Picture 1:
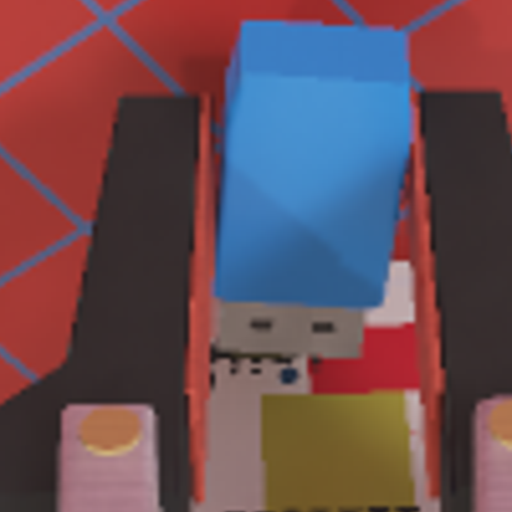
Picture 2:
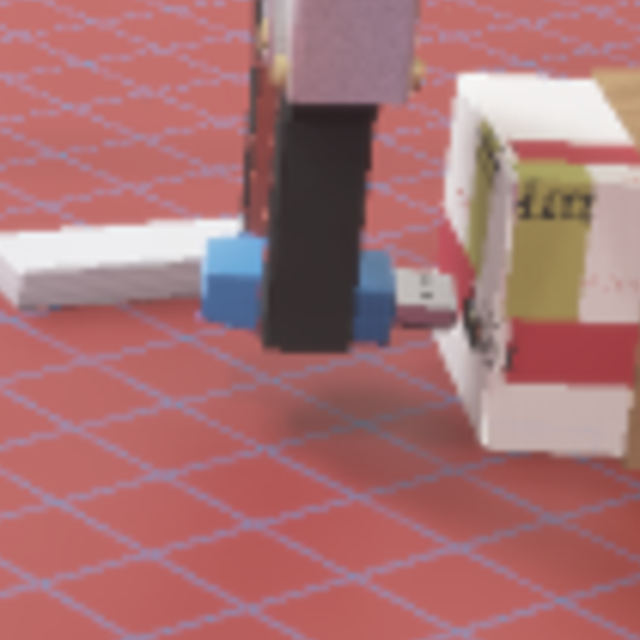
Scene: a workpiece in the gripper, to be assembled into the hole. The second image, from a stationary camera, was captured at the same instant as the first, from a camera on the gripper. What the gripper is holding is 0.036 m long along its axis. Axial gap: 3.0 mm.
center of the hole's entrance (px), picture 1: (287, 340)
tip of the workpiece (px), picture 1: (288, 340)
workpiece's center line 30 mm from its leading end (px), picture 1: (318, 106)
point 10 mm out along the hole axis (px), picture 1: (285, 266)
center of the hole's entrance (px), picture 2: (471, 327)
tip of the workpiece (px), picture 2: (453, 306)
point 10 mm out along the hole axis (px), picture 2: (402, 324)
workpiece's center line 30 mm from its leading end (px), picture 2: (246, 282)
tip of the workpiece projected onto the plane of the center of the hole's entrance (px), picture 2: (473, 307)
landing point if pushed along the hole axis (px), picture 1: (289, 361)
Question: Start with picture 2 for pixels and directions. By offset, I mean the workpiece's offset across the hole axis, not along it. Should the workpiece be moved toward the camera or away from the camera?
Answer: away from the camera
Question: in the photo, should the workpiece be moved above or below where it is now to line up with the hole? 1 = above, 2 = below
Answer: 2
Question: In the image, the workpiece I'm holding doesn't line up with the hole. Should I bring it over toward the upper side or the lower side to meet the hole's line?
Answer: lower
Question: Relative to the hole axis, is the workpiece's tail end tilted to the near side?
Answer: no
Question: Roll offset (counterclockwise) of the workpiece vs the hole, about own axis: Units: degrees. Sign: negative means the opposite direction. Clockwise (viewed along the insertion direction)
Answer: -1
